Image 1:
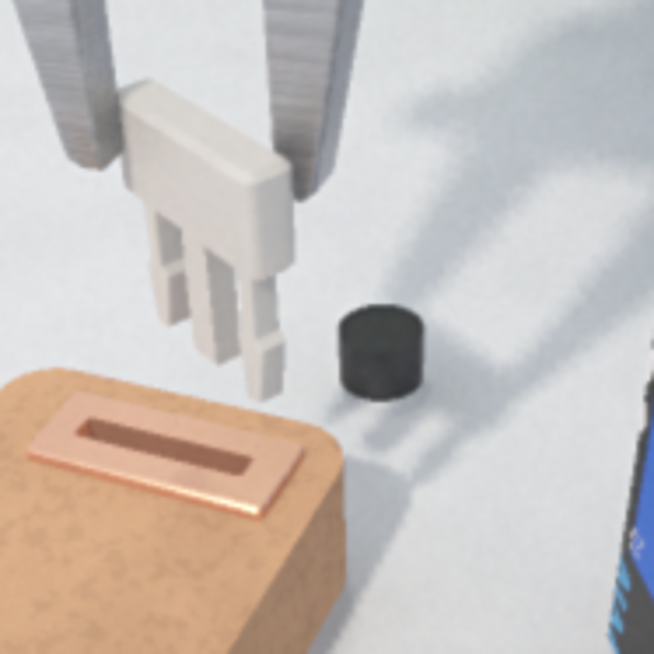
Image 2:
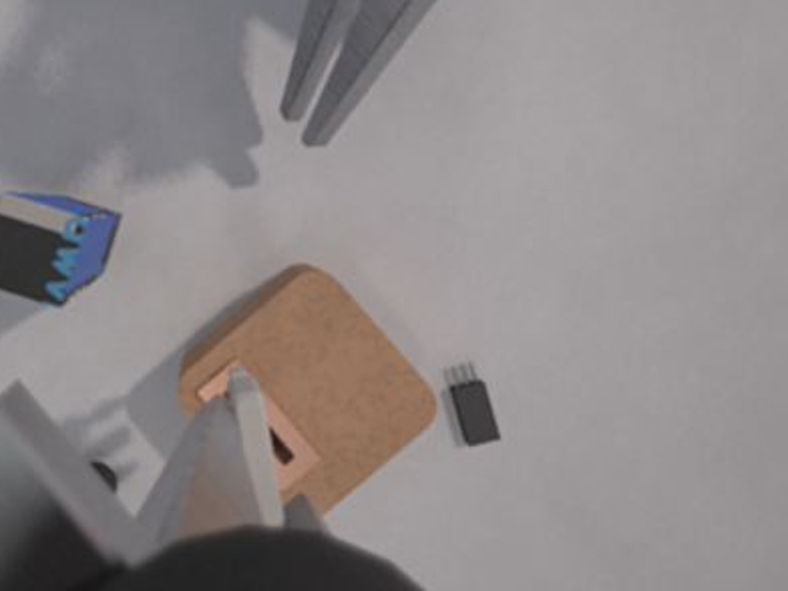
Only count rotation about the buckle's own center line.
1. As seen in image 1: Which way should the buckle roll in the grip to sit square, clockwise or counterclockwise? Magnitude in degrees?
counterclockwise, 31°
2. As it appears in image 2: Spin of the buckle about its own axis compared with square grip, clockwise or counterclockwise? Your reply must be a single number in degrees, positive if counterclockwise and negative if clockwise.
-31
